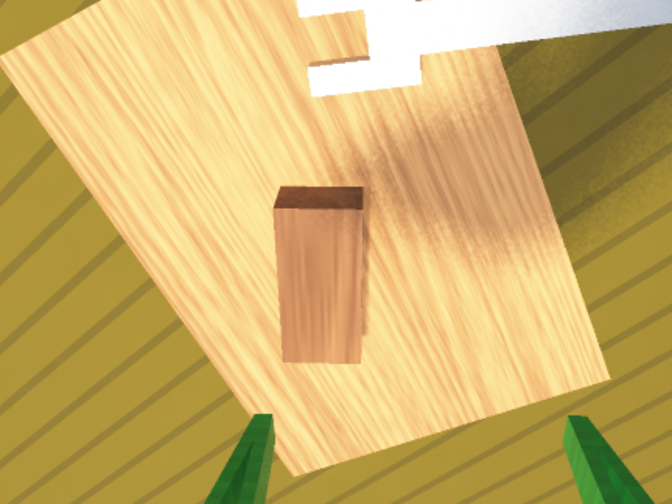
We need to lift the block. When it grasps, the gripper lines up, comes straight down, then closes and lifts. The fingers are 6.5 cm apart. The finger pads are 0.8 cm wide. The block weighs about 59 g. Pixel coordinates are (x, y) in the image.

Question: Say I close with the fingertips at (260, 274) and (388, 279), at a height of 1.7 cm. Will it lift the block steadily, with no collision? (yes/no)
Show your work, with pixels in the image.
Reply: Way in: clear.
The fingers overlap it by 1.0 cm from their tips.
Width at the pads: 4.0 cm
Once gripped, the pads press on it head-on.
Weight: about 59 g
Center of mass: (321, 277), 0.2 cm horizontally from the middle of where it's gripped
The pads can hold that.
Answer: yes
